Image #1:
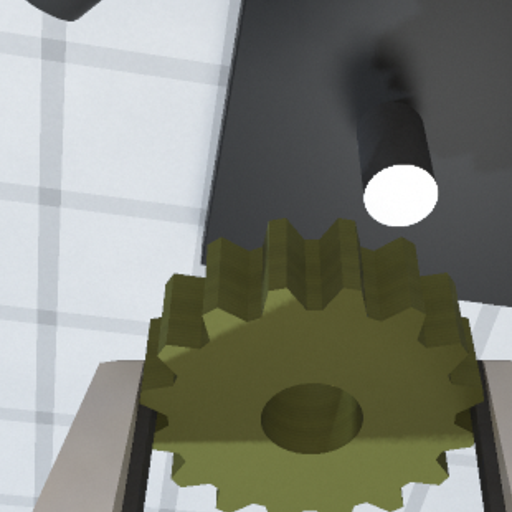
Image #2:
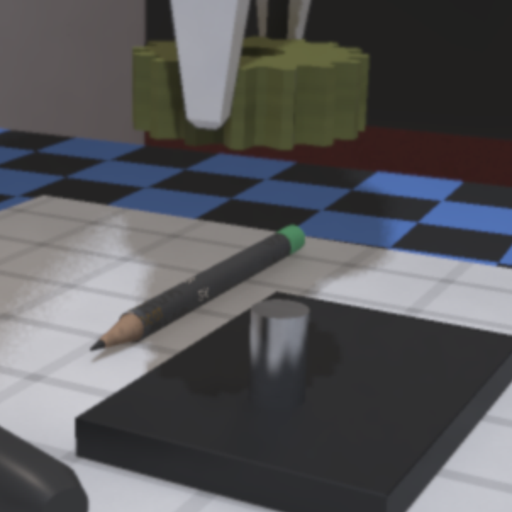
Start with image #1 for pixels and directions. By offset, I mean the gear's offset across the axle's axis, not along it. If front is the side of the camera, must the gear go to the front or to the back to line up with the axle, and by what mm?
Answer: To the back, 5.6 mm.
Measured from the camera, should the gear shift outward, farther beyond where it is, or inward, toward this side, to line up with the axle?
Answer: Outward
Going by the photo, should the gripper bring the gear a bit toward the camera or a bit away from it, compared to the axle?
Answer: A bit away from the camera, 5.6 mm.
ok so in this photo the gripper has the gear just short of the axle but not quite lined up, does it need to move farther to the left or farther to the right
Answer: farther to the right
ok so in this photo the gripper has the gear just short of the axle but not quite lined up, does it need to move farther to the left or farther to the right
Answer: farther to the right
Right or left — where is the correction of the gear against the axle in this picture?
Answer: Right
